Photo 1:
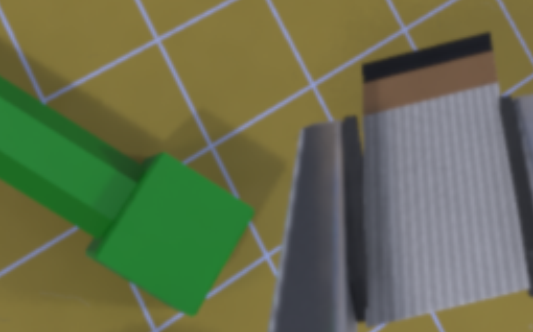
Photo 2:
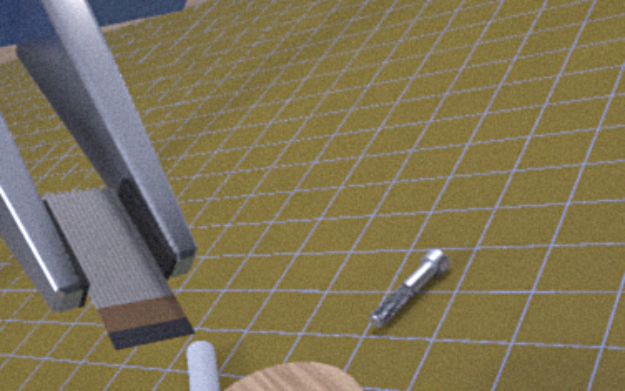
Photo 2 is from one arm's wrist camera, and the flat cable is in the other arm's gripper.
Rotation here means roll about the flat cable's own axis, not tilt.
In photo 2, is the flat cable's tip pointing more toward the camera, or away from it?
Toward
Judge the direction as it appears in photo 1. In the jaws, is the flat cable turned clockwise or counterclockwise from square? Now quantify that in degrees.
Counterclockwise, 11 deg
